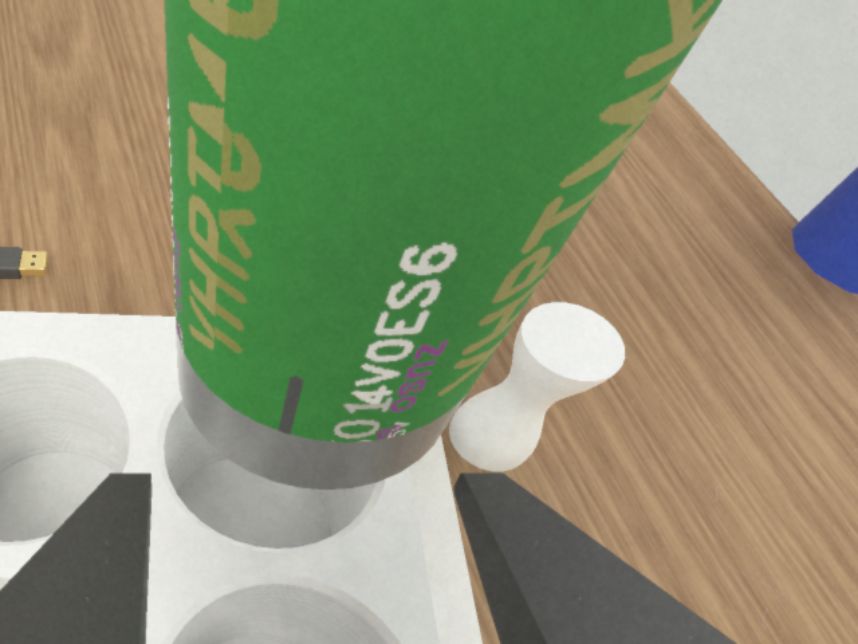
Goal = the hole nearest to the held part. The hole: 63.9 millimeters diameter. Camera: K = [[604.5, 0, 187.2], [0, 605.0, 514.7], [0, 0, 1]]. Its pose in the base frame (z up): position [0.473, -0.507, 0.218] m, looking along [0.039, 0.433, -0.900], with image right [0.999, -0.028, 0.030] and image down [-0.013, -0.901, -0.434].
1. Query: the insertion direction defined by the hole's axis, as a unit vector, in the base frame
[0.00, 0.00, -1.00]

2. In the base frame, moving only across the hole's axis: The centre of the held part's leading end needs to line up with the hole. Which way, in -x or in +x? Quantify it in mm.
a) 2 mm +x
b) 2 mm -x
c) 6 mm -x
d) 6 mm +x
b

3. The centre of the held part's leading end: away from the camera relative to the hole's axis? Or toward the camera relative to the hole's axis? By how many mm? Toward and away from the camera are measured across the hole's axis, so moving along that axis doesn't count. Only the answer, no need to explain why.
toward, 7 mm

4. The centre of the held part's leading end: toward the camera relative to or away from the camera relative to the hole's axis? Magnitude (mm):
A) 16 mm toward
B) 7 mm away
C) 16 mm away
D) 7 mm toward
D

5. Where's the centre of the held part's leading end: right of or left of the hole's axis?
right

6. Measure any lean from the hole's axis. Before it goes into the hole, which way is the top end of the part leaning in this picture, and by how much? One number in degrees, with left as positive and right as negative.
2°

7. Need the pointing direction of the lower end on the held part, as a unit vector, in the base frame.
[0.04, -0.02, -1.00]

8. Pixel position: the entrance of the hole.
[272, 445]

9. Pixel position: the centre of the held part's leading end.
[312, 376]

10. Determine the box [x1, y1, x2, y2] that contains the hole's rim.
[164, 360, 380, 544]

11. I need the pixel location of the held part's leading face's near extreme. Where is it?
[281, 479]

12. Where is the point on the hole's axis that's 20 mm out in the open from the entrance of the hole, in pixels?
[284, 404]

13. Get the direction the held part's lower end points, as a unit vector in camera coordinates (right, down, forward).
[0.01, 0.45, 0.89]

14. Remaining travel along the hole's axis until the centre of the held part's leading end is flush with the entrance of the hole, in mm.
42 mm

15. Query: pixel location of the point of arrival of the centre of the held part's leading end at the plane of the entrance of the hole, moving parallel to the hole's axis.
[280, 470]
